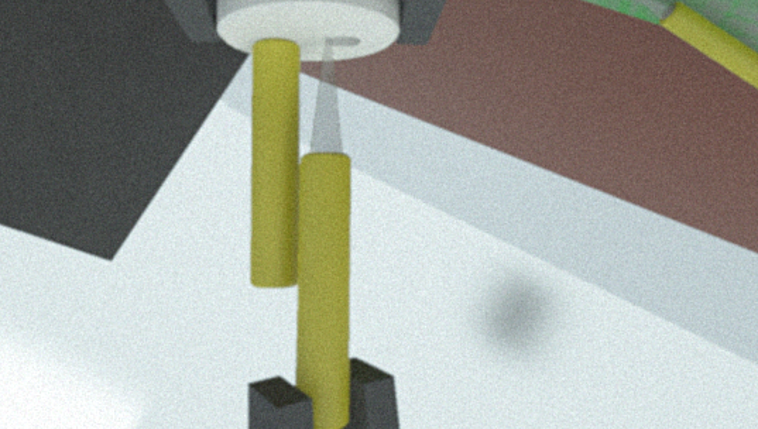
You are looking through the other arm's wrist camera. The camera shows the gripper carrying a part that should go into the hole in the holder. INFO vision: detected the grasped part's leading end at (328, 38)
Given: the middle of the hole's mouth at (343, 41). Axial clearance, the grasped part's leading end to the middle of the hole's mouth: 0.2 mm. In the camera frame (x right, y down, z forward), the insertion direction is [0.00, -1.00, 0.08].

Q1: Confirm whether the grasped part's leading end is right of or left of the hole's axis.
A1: left
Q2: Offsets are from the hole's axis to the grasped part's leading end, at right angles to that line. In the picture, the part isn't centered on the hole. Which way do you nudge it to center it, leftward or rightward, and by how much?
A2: Rightward, 4.2 mm
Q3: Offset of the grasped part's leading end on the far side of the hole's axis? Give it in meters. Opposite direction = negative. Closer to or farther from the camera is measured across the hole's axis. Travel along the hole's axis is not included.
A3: -0.0040
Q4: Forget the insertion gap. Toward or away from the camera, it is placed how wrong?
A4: Too much toward the camera
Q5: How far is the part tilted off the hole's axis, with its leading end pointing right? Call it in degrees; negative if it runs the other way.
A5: 1
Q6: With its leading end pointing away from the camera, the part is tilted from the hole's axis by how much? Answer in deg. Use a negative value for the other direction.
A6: 3
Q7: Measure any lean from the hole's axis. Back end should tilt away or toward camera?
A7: away
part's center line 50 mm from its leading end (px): (324, 224)
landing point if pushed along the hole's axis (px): (328, 37)
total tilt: 4°
